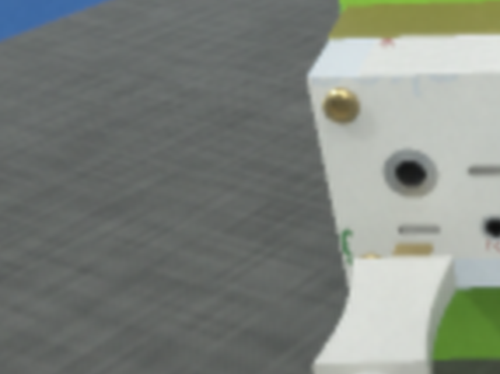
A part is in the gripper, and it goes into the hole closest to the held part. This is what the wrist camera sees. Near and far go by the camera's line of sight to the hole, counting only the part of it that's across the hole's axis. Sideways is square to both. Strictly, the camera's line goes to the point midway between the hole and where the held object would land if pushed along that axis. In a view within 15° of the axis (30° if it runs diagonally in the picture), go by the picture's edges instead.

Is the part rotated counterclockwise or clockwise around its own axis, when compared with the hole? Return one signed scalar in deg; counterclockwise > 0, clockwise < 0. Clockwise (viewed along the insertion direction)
0.0
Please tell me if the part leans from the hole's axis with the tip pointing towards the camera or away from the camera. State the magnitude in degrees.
0.0 deg
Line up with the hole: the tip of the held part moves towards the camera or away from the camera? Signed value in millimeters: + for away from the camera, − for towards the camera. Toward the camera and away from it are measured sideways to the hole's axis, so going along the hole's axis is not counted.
0.0
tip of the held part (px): [414, 245]
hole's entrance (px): [419, 230]
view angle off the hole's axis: 31.7 deg
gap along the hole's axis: 6.0 mm
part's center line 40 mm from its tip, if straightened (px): [375, 370]
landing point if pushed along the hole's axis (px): [419, 230]
